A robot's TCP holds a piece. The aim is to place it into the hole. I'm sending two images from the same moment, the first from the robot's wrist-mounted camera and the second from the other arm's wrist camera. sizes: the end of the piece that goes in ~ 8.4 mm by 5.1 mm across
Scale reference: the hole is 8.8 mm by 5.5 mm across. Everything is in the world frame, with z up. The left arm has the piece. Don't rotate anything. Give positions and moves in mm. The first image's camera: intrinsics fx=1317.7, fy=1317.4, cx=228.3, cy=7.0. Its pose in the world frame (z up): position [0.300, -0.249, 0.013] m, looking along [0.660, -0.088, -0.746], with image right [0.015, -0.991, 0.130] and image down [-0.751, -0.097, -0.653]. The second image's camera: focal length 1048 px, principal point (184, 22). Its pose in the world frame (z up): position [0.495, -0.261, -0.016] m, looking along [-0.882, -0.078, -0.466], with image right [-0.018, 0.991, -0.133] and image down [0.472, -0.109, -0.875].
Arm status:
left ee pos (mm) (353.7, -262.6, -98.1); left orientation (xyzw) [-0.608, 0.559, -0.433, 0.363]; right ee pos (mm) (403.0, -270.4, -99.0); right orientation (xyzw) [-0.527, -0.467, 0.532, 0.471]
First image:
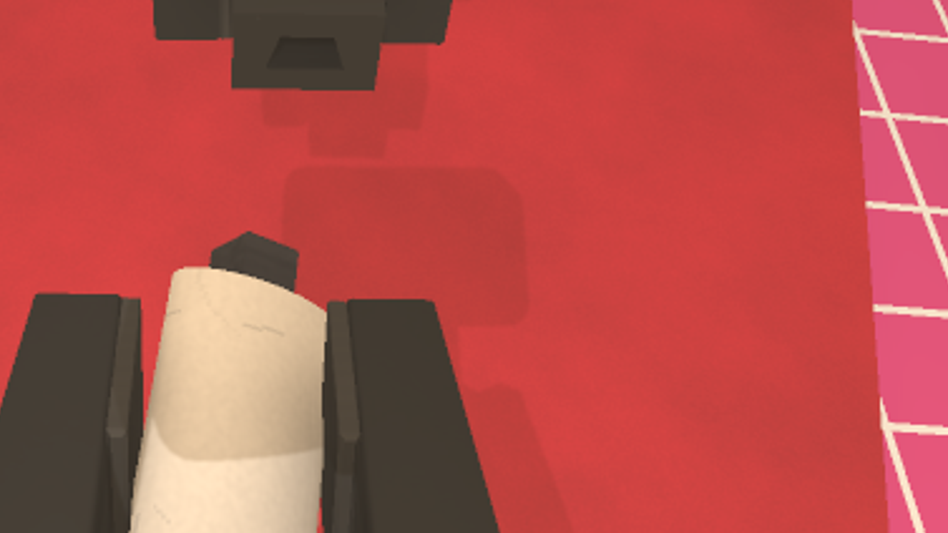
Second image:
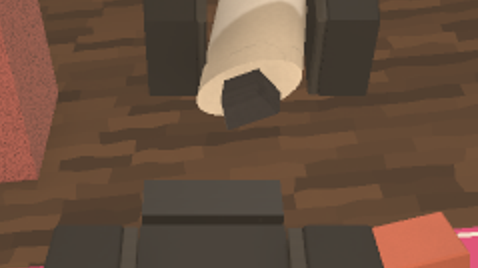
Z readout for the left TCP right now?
-98.1

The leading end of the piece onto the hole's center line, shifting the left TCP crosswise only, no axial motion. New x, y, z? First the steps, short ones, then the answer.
Now at (353.7, -262.6, -98.1)
Move by (0.0, -4.9, 0.7)
x: 353.7 + 0.0 = 353.7
y: -262.6 - 4.9 = -267.5
z: -98.1 + 0.7 = -97.4
Final answer: (353.7, -267.5, -97.4)

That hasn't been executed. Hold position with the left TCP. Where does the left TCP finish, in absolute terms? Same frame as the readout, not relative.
(353.7, -262.6, -98.1)
